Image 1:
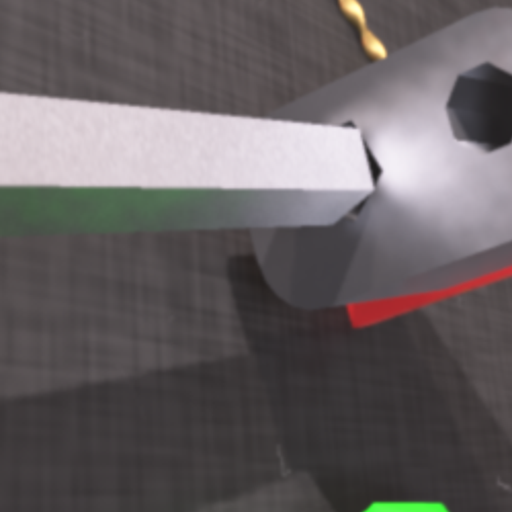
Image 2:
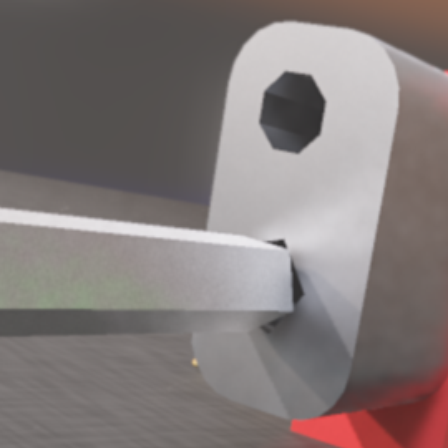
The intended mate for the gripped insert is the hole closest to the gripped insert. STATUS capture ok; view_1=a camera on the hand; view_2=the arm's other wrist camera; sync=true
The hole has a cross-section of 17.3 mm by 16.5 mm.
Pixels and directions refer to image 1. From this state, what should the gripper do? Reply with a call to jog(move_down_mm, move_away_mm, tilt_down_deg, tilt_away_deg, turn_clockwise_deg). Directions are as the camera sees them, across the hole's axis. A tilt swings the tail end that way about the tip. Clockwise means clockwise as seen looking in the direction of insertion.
jog(-0.1, 0.0, 0, 0, -20)
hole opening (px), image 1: (339, 171)
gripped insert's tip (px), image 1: (334, 171)
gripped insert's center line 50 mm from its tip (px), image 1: (70, 162)
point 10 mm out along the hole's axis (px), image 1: (299, 170)
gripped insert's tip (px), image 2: (259, 283)
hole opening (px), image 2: (264, 283)
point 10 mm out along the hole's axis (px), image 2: (225, 281)
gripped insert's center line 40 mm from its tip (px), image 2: (70, 274)
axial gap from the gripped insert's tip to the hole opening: 1.3 mm
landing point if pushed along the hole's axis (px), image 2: (264, 283)
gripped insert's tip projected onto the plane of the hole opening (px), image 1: (339, 172)
